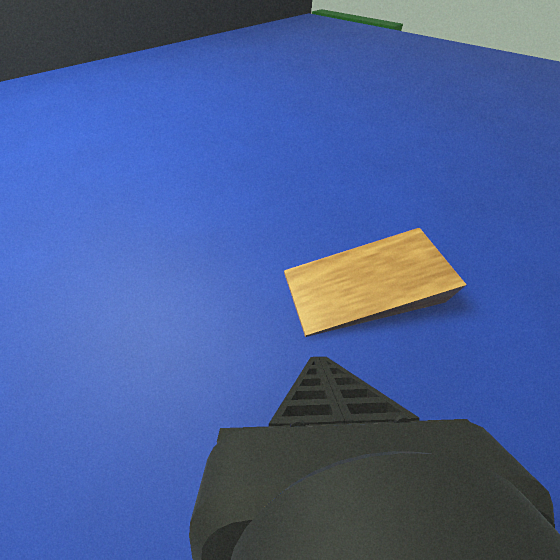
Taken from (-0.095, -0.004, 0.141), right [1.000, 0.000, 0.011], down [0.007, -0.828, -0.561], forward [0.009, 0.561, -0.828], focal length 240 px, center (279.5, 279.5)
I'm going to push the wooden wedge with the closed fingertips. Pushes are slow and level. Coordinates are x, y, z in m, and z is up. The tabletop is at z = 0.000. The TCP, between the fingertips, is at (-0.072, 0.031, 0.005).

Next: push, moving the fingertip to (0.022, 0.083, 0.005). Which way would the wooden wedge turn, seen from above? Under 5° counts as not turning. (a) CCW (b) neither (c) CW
a

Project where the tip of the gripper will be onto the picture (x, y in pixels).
(449, 288)

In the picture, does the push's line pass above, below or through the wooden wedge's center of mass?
Below it

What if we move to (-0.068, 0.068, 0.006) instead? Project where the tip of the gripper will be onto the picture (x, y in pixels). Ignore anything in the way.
(318, 305)

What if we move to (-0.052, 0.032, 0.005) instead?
(353, 364)

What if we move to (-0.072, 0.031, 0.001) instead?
(317, 368)
